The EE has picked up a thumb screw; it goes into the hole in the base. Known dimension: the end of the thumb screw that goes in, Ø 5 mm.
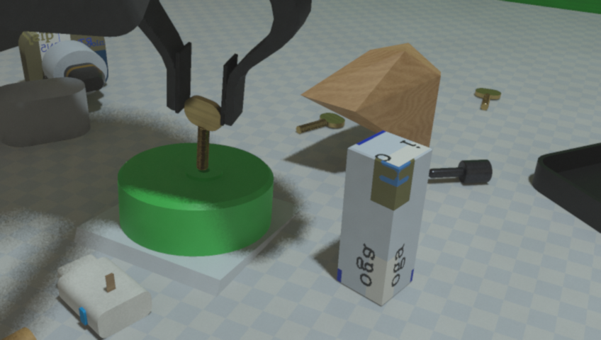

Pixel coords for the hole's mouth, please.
(204, 170)
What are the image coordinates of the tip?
(202, 167)
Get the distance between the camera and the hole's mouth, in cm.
28.0 cm
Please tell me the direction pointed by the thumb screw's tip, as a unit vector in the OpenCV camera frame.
[-0.13, 0.80, 0.58]
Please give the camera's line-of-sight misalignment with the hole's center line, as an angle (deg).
65
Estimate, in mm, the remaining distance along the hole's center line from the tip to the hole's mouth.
6.6 mm
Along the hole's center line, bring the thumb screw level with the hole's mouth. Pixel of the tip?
(202, 181)
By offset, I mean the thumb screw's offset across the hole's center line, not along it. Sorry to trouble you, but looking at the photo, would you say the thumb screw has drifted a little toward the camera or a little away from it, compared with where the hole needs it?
toward
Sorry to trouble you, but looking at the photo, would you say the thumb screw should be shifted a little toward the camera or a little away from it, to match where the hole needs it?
away
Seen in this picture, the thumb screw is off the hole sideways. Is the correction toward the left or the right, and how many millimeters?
Toward the right, 0.8 mm
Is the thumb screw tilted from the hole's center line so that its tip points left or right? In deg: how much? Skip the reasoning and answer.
1° left
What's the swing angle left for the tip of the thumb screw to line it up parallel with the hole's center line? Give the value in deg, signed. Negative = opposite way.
-1
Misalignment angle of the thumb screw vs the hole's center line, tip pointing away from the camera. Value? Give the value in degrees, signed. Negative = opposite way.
12
